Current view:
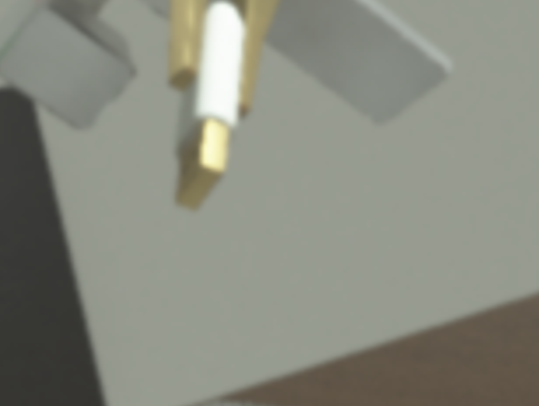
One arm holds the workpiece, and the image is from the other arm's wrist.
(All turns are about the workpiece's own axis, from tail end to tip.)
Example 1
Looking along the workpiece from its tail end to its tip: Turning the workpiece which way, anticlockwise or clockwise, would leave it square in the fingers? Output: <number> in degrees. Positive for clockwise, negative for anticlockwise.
-13

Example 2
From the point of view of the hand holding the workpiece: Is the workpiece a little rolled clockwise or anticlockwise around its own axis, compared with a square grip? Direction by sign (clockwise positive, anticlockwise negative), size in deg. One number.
13
